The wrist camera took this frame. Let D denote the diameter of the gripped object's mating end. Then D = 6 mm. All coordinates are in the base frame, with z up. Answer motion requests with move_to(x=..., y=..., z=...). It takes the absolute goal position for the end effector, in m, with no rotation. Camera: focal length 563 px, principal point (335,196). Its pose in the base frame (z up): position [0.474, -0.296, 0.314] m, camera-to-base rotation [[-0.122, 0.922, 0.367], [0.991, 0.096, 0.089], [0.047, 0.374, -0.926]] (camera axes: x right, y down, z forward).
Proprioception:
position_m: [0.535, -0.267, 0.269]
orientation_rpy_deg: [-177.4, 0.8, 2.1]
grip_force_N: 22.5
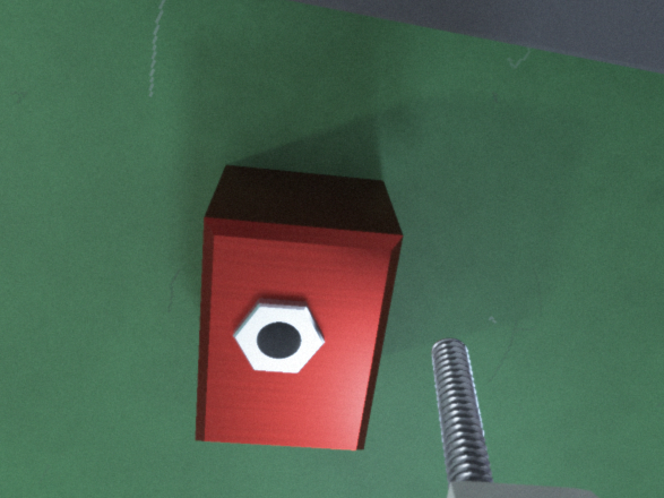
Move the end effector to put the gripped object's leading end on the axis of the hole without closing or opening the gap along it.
move_to(x=0.537, y=-0.295, z=0.269)
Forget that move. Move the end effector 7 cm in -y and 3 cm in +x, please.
move_to(x=0.565, y=-0.337, z=0.269)
